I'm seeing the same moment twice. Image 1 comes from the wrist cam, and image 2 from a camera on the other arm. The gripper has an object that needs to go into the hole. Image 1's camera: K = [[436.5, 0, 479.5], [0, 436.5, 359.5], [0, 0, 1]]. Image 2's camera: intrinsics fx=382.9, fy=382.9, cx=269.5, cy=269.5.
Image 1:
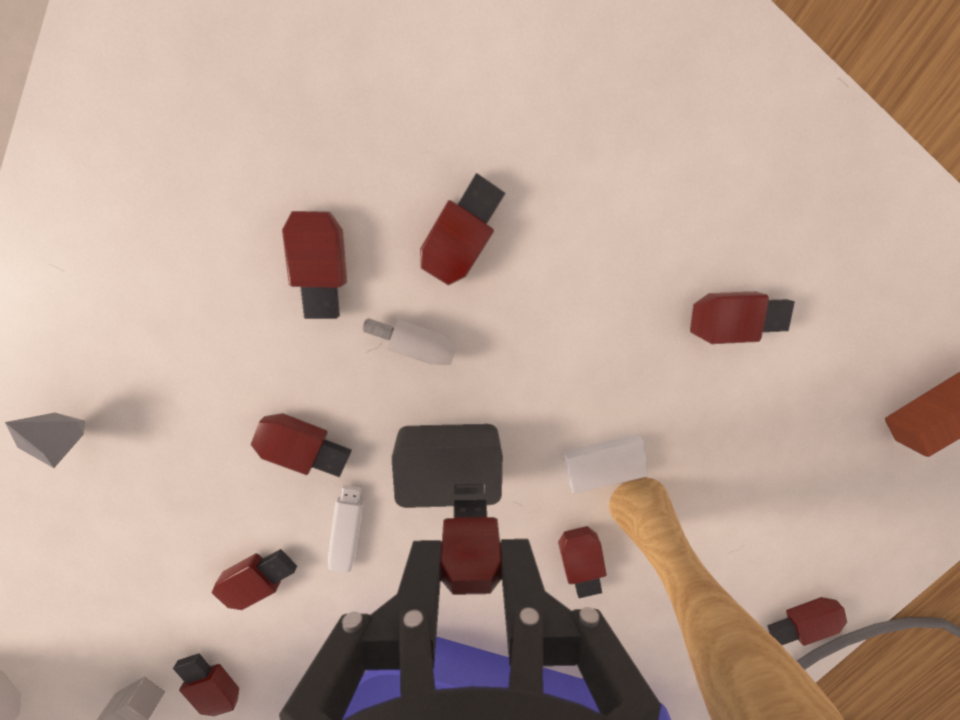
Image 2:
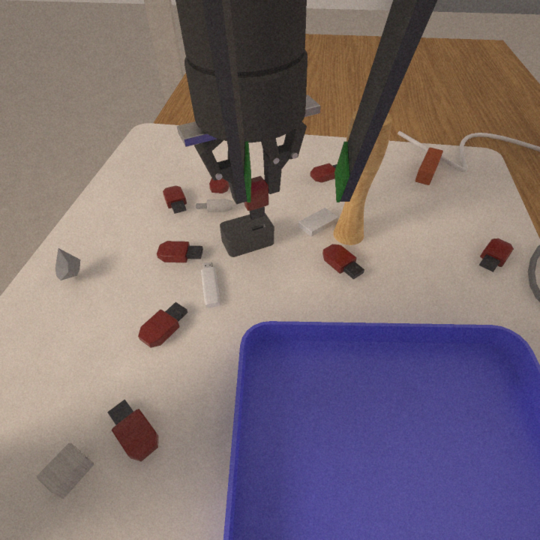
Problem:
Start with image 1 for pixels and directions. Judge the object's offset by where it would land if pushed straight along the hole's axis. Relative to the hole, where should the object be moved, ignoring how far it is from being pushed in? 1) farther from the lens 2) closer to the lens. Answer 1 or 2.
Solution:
1
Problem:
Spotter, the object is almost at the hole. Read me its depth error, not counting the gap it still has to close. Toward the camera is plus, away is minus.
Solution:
+1.1 mm
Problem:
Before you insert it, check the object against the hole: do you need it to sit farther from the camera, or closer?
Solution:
Farther
